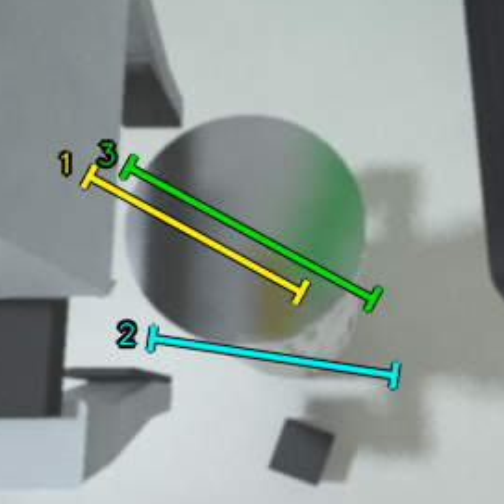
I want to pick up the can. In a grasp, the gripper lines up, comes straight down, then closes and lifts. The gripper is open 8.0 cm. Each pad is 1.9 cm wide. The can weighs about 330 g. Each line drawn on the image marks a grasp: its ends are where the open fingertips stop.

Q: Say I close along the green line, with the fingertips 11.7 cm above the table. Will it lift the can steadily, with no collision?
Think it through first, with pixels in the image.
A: Open fingertips: (128, 166) and (373, 299)
Way in: clear.
The fingers overlap it by 0.5 cm from their tips.
Width at the pads: 6.5 cm
Once gripped, the pads press on it head-on.
Weight: about 330 g
Center of mass: (273, 279), 0.1 cm horizontally from the middle of where it's gripped
The pads can hold that.
Answer: Yes
